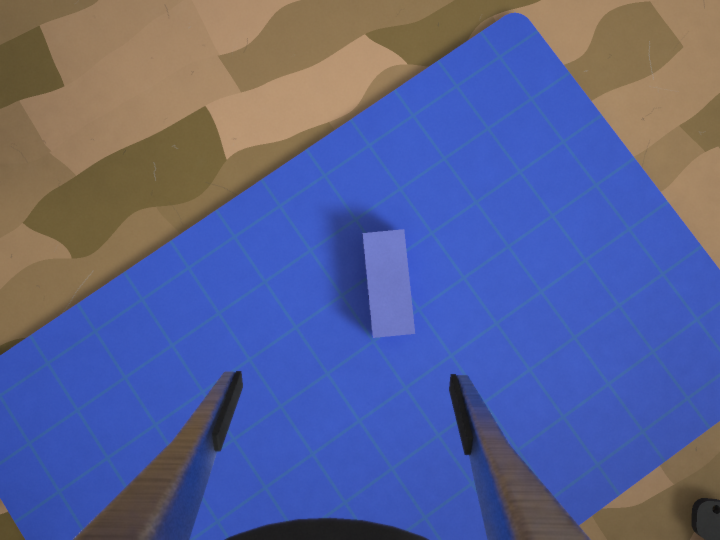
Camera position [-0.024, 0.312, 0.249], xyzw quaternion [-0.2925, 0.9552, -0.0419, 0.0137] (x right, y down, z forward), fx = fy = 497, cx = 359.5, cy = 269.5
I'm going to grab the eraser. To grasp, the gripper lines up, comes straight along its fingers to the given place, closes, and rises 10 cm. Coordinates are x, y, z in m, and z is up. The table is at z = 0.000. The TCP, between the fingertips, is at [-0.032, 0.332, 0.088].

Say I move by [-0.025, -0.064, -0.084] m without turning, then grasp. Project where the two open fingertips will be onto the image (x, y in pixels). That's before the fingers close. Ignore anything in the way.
[398, 276] and [531, 278]

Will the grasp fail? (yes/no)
yes

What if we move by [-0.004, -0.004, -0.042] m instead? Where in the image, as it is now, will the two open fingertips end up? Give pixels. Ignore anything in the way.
[280, 361] and [443, 363]

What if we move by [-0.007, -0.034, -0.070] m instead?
[333, 305] and [475, 307]

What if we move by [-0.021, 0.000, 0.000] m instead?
[297, 416] and [506, 419]

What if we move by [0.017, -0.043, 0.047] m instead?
[243, 208] and [526, 212]
